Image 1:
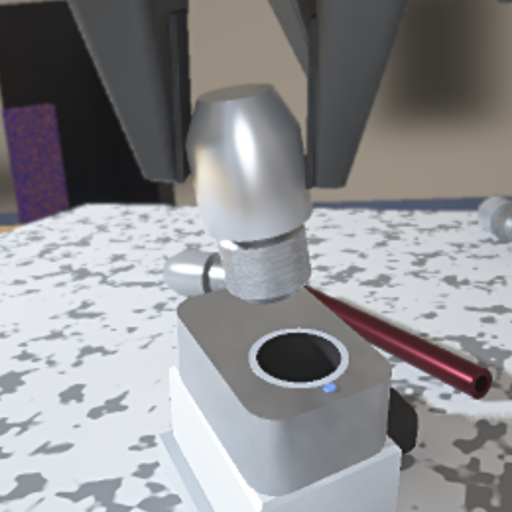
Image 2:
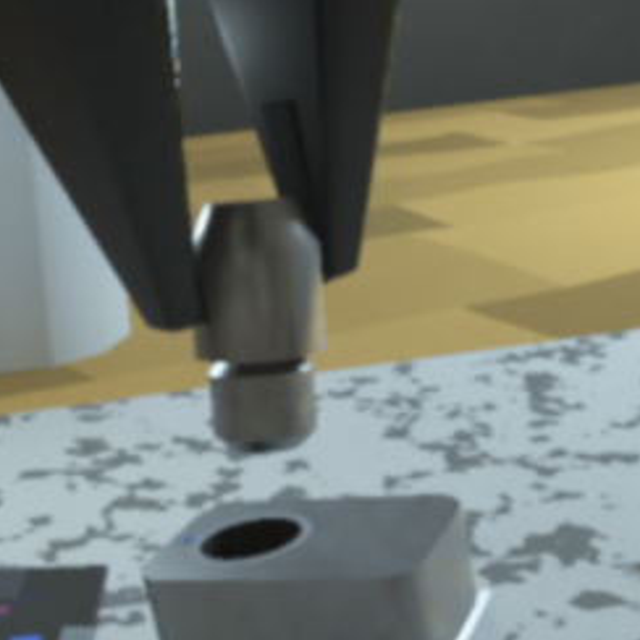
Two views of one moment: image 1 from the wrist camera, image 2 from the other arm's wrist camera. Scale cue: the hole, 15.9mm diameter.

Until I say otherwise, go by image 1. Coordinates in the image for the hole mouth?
(298, 356)

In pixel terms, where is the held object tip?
(271, 288)

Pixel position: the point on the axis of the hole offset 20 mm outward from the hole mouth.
(301, 259)

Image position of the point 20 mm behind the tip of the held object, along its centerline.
(252, 185)

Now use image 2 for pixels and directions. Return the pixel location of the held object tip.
(266, 445)

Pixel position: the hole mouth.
(250, 538)

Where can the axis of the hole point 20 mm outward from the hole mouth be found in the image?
(222, 414)

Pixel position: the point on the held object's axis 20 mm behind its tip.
(257, 311)

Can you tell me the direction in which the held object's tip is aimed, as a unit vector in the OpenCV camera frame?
[0.07, 0.98, 0.20]

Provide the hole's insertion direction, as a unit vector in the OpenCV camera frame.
[0.21, 0.93, 0.29]

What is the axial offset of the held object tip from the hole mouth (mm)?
13.3

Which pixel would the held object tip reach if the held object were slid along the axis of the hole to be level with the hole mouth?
(284, 527)

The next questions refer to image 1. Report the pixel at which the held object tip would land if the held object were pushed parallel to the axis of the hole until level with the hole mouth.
(270, 350)

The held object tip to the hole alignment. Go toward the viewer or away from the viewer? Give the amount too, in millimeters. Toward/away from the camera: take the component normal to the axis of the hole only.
1.6 mm toward

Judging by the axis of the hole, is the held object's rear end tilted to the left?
yes

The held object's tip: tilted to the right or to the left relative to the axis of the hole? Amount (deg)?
9° right
